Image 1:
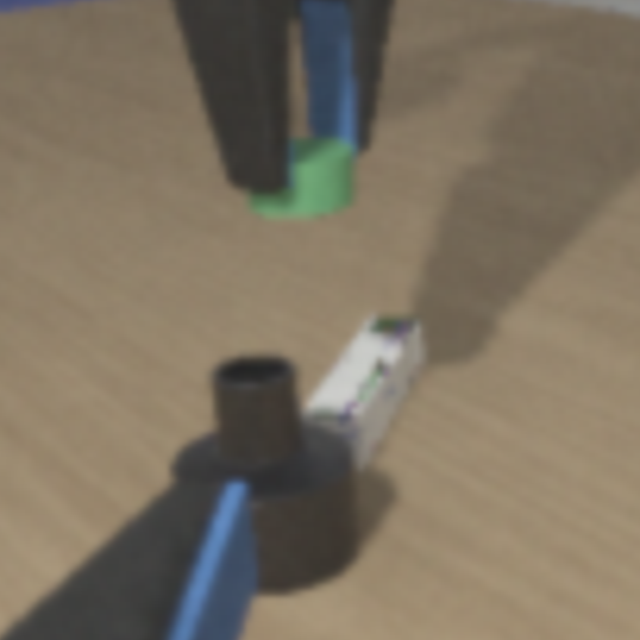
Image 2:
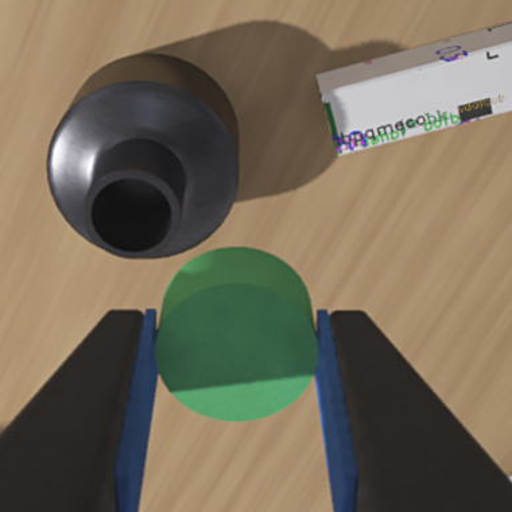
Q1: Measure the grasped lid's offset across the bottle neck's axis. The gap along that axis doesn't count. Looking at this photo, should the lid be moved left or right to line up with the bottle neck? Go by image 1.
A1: It should be moved left.

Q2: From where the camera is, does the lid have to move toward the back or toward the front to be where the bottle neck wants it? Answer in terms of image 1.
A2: front

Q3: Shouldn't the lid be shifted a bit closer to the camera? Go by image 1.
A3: Yes

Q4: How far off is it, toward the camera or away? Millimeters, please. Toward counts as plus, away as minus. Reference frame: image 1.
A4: -15 mm
